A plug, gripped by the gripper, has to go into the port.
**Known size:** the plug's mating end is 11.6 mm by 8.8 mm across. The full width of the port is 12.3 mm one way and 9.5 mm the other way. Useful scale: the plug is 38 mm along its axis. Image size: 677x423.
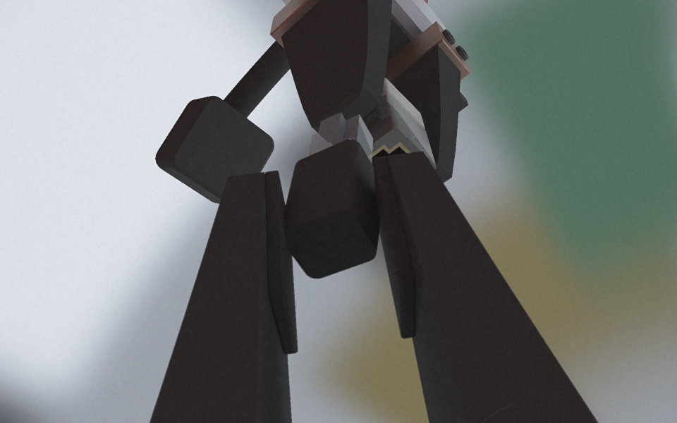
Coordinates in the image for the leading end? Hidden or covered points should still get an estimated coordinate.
(342, 136)
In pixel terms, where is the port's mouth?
(389, 168)
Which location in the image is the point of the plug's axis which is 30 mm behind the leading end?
(332, 218)
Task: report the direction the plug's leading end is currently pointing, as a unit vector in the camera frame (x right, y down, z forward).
[0.07, -0.60, 0.80]
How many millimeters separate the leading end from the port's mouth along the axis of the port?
12.1 mm
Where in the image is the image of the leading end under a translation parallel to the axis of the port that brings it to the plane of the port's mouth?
(339, 106)
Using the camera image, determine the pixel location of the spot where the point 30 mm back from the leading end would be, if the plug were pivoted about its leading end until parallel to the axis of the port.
(353, 229)
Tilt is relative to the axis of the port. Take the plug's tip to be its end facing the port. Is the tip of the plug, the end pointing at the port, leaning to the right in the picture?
Yes
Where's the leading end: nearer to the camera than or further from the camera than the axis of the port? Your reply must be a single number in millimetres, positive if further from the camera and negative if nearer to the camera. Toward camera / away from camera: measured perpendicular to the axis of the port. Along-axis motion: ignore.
-20.7
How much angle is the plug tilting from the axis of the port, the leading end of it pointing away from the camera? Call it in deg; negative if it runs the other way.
6.1
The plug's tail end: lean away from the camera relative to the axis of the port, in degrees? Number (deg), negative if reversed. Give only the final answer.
-6.1
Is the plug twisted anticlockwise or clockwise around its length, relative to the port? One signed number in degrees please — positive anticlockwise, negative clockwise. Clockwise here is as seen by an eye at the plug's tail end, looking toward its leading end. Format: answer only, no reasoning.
-13.8
